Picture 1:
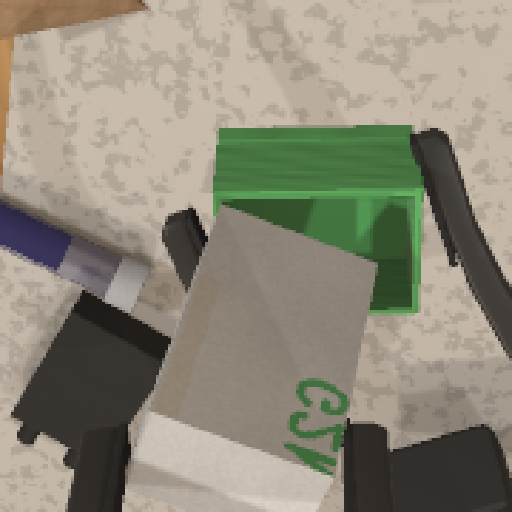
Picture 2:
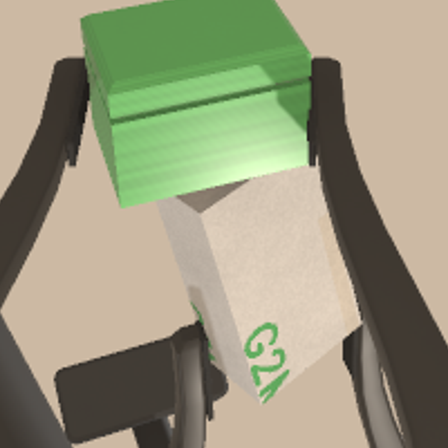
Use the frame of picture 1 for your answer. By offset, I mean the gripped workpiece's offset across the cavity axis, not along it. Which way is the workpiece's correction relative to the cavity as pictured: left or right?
Right
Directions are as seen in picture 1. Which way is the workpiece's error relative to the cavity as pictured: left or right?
Left
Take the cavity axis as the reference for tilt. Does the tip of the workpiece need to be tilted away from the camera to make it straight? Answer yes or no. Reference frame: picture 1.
yes
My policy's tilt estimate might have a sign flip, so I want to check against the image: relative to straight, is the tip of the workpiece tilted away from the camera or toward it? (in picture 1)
The tip is tilted toward the camera.
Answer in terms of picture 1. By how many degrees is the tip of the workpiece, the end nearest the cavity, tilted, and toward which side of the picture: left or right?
10° to the right
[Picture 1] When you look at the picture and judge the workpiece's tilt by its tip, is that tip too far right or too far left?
The tip is too far right.
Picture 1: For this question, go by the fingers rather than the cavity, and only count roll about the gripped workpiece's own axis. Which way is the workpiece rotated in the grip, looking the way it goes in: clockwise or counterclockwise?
clockwise
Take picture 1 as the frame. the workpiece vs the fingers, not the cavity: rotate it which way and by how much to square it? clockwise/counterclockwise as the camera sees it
counterclockwise, 20°
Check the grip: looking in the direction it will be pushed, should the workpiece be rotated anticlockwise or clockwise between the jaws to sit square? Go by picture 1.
It should be rotated anticlockwise between the jaws.
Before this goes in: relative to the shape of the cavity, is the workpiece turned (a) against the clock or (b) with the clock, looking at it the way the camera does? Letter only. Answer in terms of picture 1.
b
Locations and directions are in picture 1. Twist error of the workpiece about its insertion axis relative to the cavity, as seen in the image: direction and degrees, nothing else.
clockwise 21°
